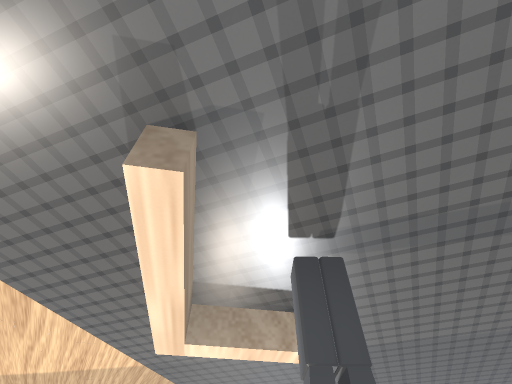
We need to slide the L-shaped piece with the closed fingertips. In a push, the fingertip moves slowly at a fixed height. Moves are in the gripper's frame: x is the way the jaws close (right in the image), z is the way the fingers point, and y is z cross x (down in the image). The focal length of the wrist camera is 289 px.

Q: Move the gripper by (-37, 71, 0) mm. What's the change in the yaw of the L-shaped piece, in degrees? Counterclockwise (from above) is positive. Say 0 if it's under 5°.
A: -16

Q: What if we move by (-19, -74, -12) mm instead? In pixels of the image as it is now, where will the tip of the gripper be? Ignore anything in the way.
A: (287, 98)

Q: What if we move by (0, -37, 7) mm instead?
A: (329, 182)

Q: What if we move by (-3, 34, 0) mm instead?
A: (297, 309)
